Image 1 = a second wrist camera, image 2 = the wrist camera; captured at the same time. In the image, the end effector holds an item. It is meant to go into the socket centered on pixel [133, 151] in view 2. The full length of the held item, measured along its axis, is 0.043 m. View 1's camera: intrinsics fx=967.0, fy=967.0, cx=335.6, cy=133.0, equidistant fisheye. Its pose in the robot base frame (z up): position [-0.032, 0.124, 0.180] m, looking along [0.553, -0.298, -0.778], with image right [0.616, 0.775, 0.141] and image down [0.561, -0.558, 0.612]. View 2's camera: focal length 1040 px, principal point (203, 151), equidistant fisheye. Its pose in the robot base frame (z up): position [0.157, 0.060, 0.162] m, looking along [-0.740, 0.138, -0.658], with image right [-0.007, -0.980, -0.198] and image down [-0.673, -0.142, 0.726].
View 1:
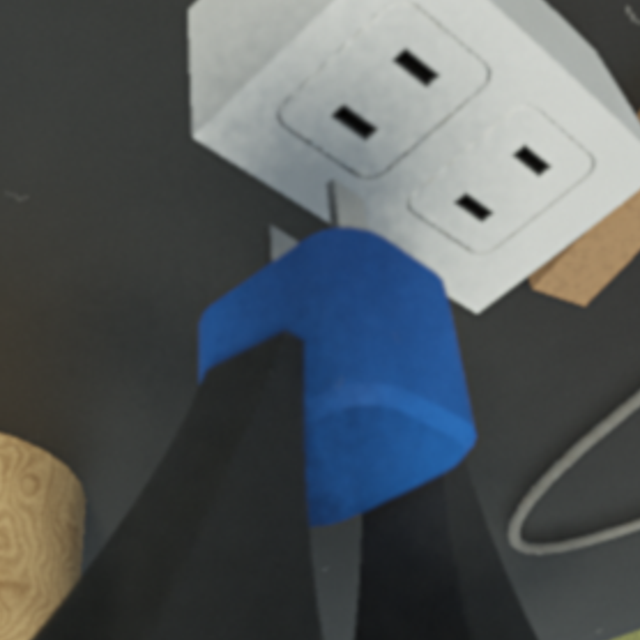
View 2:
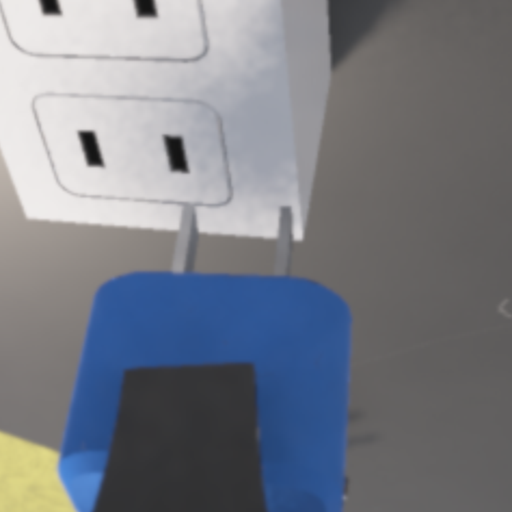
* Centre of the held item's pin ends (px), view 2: (239, 218)
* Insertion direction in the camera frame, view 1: [-0.14, -0.61, 0.78]
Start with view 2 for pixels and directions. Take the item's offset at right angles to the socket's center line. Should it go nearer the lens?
No
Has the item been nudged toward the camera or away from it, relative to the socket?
Toward it
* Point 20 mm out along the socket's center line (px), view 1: (412, 184)
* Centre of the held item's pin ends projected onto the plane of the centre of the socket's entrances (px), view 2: (252, 159)
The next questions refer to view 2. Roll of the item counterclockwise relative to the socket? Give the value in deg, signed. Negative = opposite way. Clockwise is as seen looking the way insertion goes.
-1.7
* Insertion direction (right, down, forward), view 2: [0.20, -0.73, 0.66]
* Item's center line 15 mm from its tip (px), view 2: (227, 312)
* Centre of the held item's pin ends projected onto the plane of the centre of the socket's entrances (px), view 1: (304, 166)
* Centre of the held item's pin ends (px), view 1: (312, 212)
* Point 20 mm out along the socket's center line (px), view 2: (96, 263)
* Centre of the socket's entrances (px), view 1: (385, 95)
